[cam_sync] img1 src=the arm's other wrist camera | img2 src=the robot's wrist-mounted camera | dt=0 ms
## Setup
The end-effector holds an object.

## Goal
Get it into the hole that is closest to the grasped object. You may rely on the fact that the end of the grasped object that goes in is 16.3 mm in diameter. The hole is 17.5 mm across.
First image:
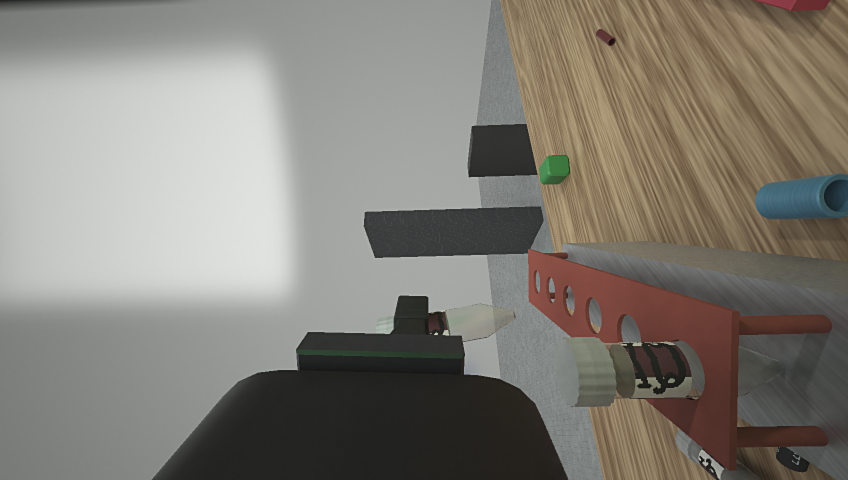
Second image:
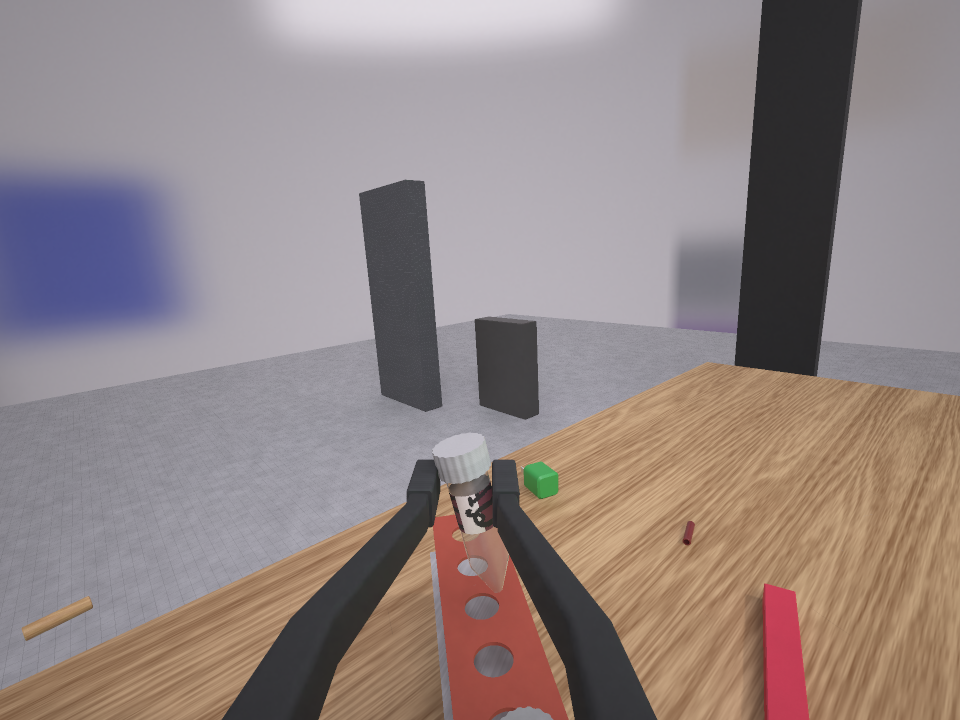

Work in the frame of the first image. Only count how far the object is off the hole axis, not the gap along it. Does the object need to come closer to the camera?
No.

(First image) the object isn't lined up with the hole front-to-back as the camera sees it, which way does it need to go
back, away from the camera

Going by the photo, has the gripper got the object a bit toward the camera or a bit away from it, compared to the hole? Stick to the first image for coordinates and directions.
A bit toward the camera, 5.4 mm.

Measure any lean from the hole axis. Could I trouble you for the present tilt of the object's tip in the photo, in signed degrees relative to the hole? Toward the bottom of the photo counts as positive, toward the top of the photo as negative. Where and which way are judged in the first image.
-9°

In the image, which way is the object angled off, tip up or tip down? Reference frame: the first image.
Tip up

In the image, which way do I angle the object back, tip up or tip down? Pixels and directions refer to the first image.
Tip down

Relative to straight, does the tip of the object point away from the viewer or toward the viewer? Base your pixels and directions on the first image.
toward

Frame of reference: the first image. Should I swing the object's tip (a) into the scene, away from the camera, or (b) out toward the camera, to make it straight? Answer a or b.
a

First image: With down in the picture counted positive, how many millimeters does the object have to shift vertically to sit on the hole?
1.3 mm

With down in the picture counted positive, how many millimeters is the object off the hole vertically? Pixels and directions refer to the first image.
-1.3 mm
